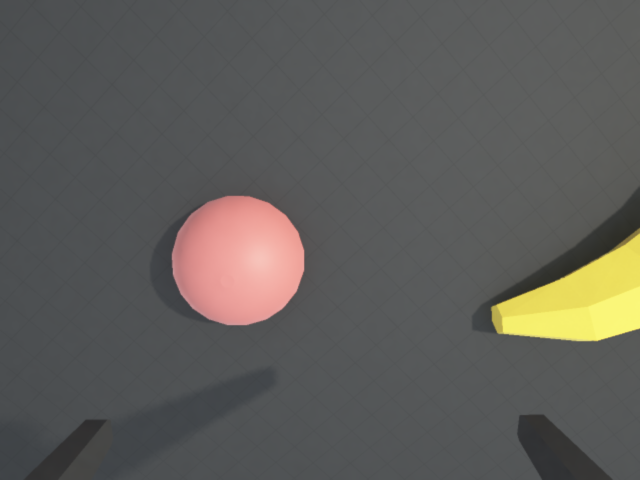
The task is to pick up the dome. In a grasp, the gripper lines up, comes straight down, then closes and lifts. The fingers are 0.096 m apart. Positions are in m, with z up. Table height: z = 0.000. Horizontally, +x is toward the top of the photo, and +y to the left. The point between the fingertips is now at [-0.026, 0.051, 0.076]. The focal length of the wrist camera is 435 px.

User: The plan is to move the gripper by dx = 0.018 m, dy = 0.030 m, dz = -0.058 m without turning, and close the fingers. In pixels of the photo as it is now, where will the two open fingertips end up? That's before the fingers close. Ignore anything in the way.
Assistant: [94, 277] and [365, 275]

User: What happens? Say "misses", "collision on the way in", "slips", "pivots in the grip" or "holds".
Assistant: slips

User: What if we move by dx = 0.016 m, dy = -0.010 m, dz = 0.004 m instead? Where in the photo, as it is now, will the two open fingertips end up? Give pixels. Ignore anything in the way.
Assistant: [142, 375] and [579, 370]

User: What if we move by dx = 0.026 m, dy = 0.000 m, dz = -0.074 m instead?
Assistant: [190, 242] and [439, 241]

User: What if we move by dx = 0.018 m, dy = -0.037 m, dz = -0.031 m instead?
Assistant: [279, 304] and [601, 302]
